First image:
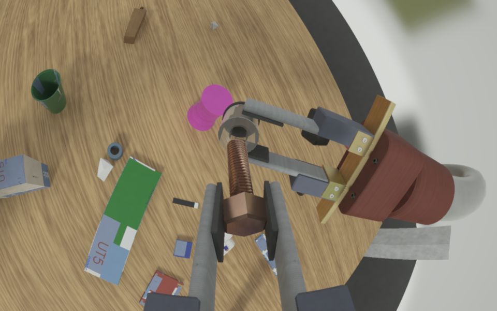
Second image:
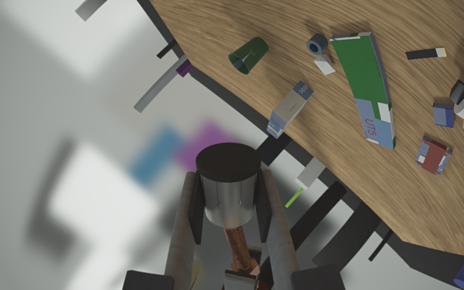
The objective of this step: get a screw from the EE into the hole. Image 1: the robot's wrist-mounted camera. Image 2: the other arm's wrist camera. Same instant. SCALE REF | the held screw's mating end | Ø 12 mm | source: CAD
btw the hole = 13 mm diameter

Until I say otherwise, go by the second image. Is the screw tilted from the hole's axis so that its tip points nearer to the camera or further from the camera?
further

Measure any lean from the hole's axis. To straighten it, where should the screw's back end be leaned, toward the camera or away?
It should be leaned away from the camera.

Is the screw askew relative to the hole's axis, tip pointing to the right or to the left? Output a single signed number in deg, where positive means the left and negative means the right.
11

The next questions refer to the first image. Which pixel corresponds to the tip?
(236, 145)

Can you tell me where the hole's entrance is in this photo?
(238, 136)

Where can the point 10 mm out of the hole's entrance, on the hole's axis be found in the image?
(237, 143)

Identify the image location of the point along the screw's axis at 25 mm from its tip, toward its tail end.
(239, 176)

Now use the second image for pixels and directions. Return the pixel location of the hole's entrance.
(229, 209)

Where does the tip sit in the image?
(231, 222)

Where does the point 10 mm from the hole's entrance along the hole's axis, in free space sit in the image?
(230, 220)

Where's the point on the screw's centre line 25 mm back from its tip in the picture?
(239, 249)

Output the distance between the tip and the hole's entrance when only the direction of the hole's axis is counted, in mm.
12

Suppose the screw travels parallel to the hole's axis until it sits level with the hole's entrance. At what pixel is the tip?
(231, 209)

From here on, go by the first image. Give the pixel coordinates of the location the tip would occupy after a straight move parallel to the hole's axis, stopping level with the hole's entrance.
(237, 137)
